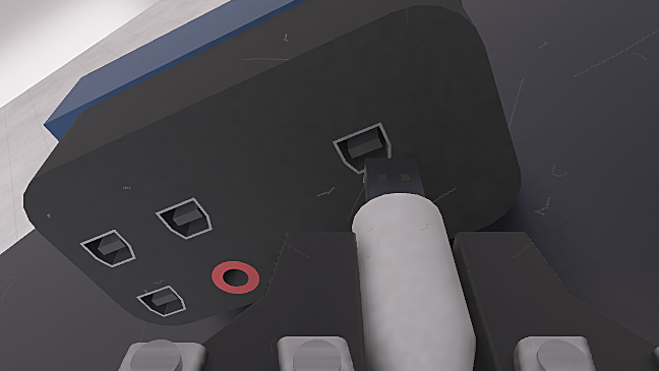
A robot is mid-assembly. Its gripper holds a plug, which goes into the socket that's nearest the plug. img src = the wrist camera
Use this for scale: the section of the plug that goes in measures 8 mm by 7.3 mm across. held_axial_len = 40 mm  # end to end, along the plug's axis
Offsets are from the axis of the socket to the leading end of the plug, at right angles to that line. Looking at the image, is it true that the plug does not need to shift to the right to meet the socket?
Yes

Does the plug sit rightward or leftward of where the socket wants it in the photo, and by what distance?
Rightward, 3.3 mm

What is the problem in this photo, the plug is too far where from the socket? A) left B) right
B

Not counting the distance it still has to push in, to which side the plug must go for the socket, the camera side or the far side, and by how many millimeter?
To the far side, 4.6 mm.

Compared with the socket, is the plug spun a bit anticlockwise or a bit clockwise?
clockwise

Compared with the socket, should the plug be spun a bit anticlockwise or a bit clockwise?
anticlockwise
